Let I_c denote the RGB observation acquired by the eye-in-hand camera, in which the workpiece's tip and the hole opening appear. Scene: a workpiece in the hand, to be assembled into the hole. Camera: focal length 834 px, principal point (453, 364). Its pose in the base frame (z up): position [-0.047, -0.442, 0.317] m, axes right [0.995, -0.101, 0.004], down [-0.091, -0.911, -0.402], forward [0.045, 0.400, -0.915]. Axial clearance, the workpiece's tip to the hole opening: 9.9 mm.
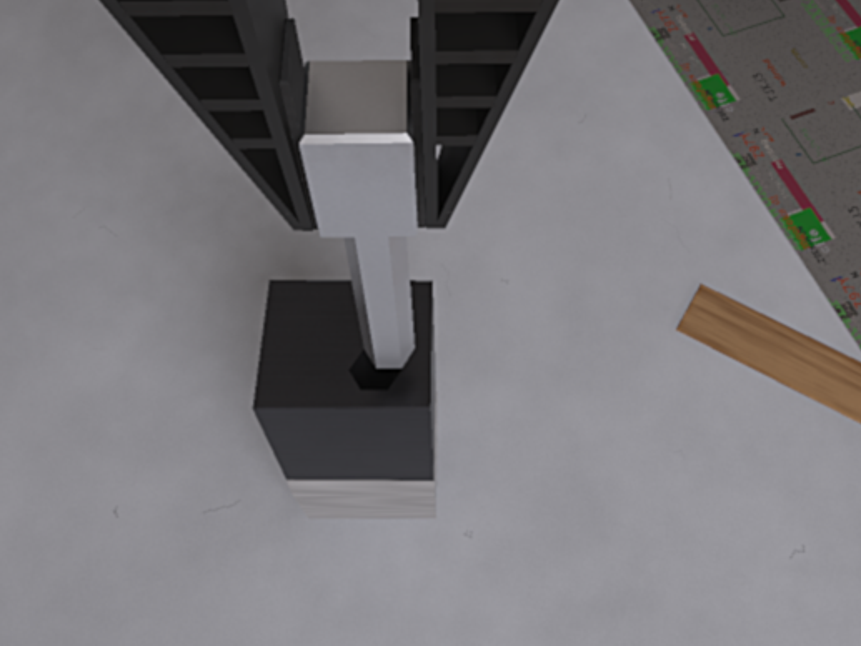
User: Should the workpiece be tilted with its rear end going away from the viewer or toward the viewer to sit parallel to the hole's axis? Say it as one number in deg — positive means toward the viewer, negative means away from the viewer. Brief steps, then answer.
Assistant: Tip at (389, 349)
50 mm back along its center line: (375, 239)
If it were straight, that would be at (374, 232)
The difference has a component of 6.9 px toward the viewer
At about 3.79 px/mm, that's 6.9 / 3.79 = 1.8 mm
Its rear end leans asin(1.8 / 50) = 2° that way, so its tip points away from the viewer
Answer: -2
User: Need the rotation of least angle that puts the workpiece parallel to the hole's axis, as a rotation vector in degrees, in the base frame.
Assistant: [-2, 0, 0]
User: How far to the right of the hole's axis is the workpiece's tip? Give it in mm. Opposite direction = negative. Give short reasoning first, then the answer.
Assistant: Tip at (389, 349), hole at (375, 370)
Gap along the axis ≈ 9.9 mm
Pushed straight in, it lands at (391, 367)
Its miss has a component of 16.9 px to the right
Scale that way ≈ 3.65 px/mm
Offset = 16.9 / 3.65 = 4.6 mm
Answer: 4.6
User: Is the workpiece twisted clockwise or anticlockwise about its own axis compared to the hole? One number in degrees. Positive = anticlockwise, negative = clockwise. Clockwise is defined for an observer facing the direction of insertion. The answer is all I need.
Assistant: 2
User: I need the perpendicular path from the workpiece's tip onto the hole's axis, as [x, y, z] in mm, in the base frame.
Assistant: [-4.6, -0.3, 0.1]
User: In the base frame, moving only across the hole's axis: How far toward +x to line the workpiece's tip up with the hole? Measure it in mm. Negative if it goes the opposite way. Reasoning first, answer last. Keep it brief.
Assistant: Move to the right ≈ -4.6 mm, along [1.00, 0.06, -0.01]
Move away from the viewer ≈ 0.0 mm, along [-0.07, 0.99, -0.09]
x: -4.6 × 1.0 + 0.0 × -0.07 = -4.6 mm
Answer: -4.6
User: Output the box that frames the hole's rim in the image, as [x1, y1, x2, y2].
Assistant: [349, 349, 400, 390]
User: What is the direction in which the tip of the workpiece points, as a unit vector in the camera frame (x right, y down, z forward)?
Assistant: [-0.01, 0.45, 0.89]
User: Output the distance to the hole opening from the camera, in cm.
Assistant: 23.0 cm
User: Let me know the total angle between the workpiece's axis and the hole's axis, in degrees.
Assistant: 2
